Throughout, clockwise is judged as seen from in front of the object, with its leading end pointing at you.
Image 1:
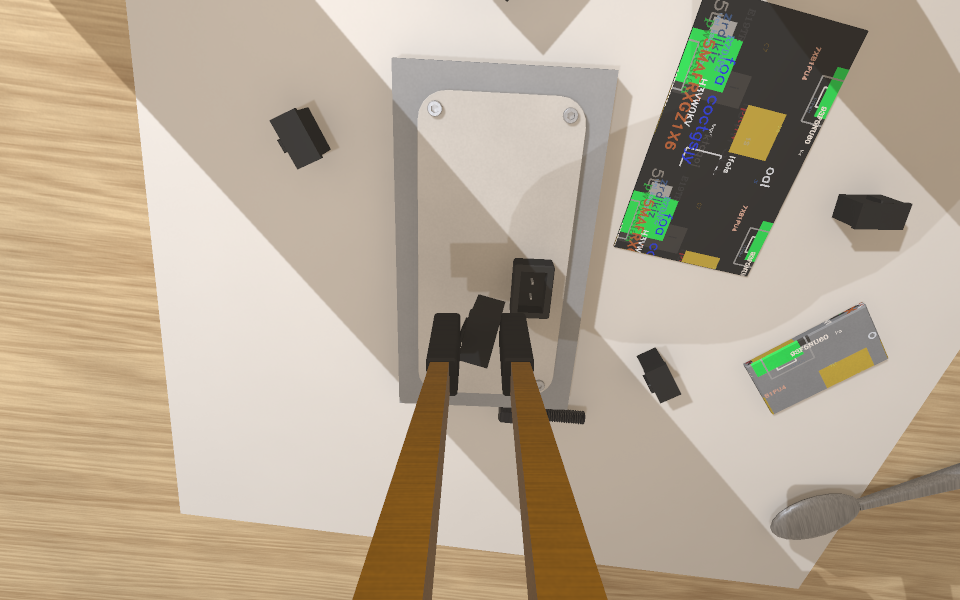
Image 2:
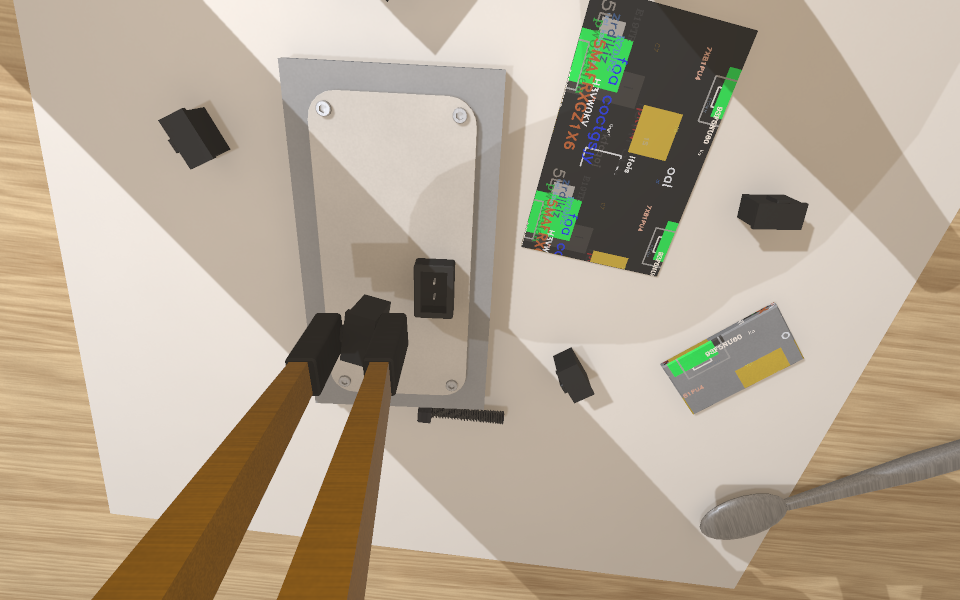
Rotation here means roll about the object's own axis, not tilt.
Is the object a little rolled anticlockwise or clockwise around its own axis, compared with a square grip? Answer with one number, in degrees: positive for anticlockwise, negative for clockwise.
+13

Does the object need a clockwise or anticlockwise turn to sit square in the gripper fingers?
clockwise
